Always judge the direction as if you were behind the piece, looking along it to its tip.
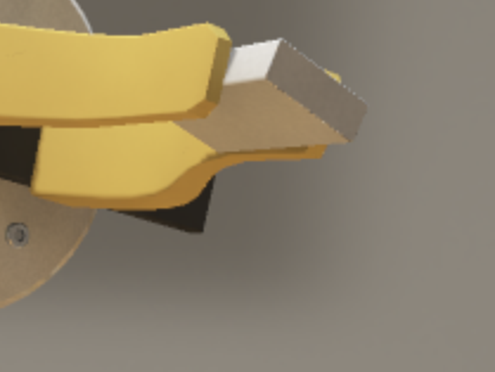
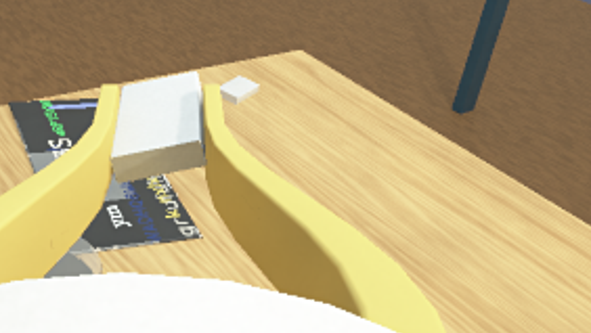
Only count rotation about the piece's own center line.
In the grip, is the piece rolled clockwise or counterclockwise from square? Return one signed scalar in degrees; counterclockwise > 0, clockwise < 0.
13
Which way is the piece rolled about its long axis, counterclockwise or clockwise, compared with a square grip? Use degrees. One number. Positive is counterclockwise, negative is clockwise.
13
